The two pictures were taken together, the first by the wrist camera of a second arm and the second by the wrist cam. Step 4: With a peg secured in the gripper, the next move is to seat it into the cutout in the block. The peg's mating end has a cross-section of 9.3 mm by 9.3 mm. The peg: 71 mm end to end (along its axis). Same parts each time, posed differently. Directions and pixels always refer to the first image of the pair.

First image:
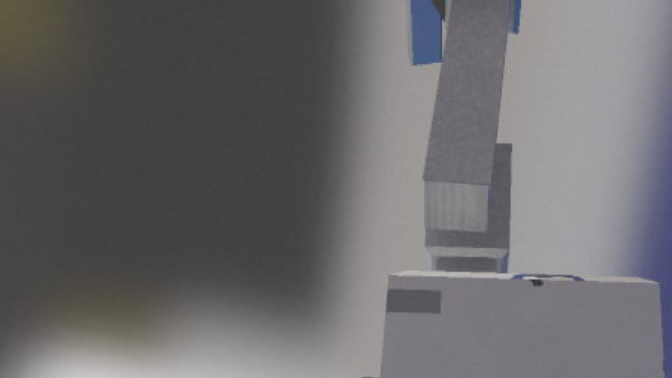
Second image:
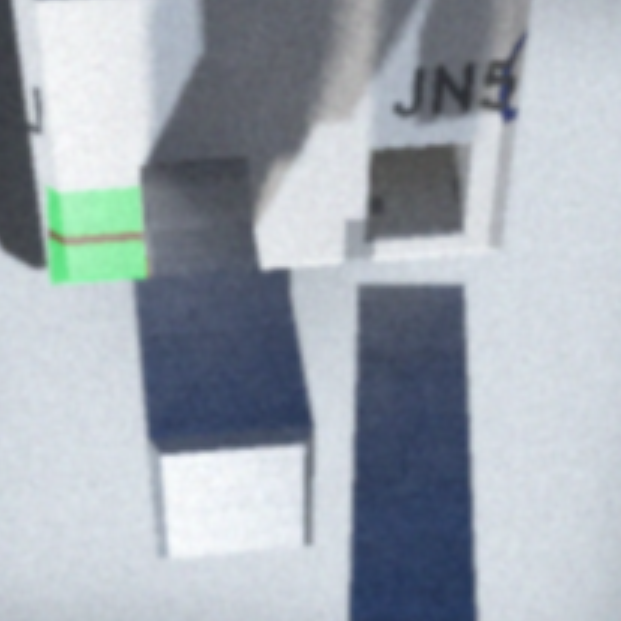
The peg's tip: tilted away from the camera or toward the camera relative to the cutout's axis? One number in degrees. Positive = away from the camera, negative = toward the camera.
-9

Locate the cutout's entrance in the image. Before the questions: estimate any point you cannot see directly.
(462, 302)

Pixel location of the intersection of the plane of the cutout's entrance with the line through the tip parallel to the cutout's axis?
(450, 316)

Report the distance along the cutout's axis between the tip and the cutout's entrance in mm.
17.5 mm

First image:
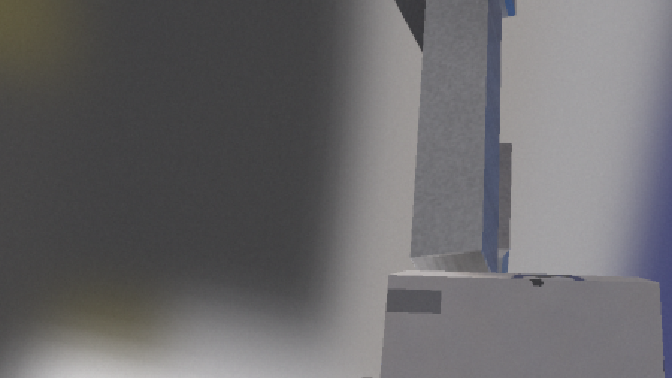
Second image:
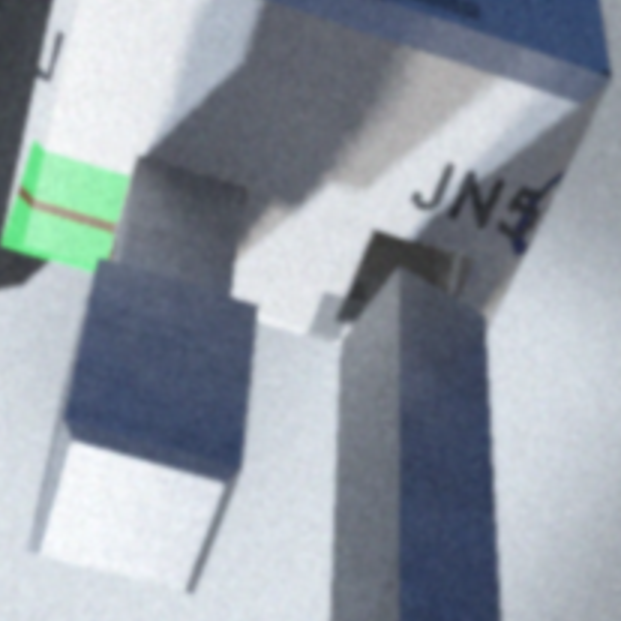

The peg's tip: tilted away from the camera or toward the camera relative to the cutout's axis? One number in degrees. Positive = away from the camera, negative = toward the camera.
0

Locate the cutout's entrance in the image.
(462, 302)

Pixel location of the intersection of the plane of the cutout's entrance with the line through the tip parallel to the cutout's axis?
(453, 298)

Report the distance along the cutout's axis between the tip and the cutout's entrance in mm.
3.5 mm

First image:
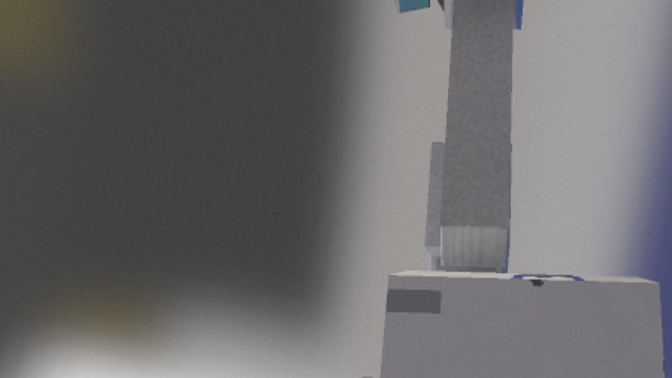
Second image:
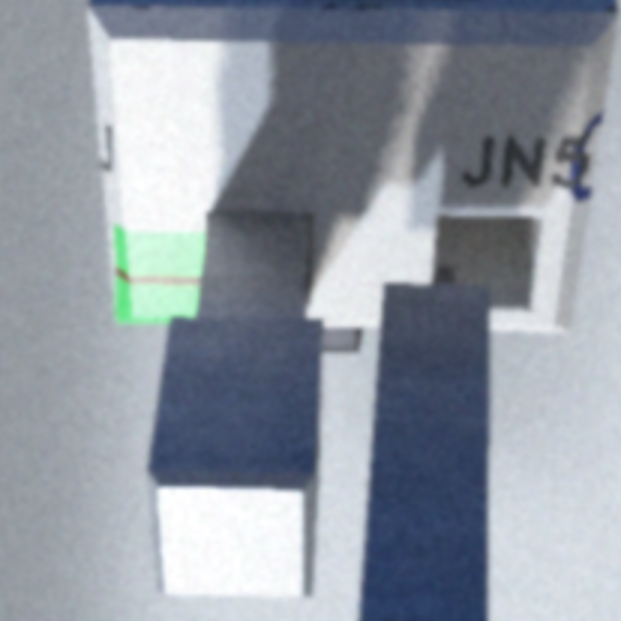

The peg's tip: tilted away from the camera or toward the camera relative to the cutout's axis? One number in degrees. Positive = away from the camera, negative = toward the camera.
-2

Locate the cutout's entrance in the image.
(462, 302)

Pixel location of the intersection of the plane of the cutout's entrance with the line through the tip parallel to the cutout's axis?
(470, 322)

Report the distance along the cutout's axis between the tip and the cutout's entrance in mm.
11.8 mm

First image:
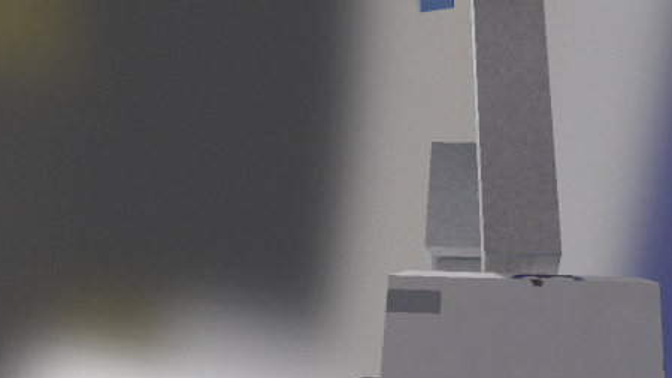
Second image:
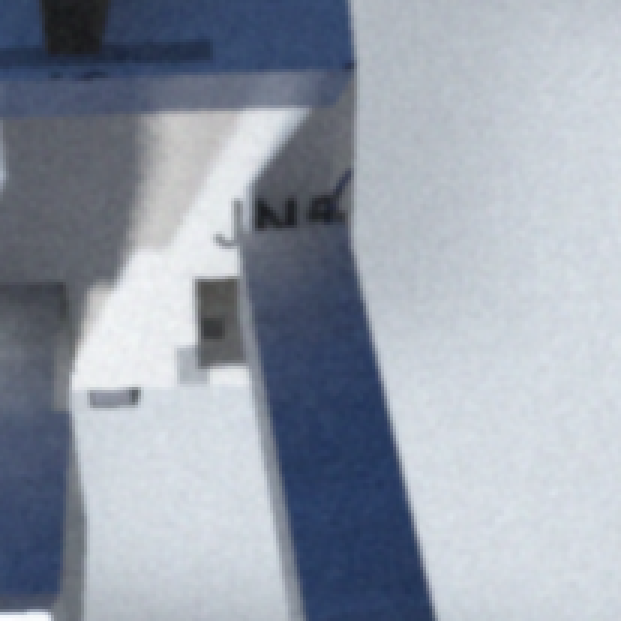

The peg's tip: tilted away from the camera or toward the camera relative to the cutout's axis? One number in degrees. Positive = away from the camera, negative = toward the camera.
6

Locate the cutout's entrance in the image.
(462, 302)

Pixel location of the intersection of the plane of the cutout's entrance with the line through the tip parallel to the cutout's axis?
(520, 289)

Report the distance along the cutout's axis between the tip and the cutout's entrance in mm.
2.3 mm
